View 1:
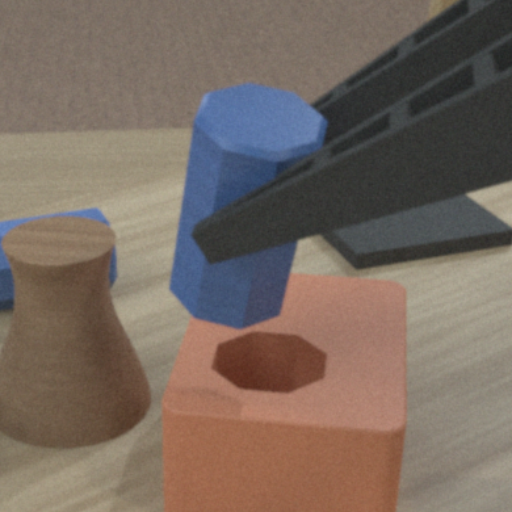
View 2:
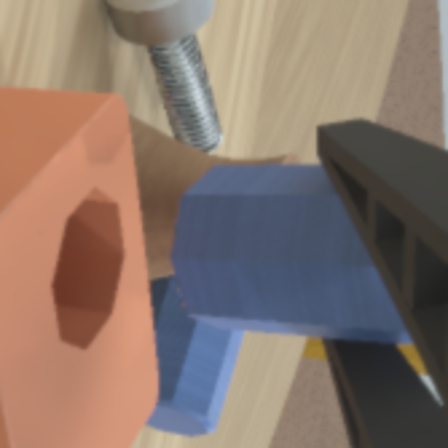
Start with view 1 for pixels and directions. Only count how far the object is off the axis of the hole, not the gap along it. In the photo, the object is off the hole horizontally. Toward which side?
The left side
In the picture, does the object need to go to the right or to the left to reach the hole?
It needs to go to the right.
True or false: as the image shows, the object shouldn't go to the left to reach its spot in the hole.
True
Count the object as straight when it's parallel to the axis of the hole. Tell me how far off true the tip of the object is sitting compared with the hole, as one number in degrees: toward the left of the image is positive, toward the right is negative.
8°
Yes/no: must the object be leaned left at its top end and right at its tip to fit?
yes
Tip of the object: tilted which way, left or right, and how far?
8° to the left
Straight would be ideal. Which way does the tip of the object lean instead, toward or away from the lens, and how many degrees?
Away from the lens, 13°
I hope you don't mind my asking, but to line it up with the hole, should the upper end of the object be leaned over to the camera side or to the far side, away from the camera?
Far side
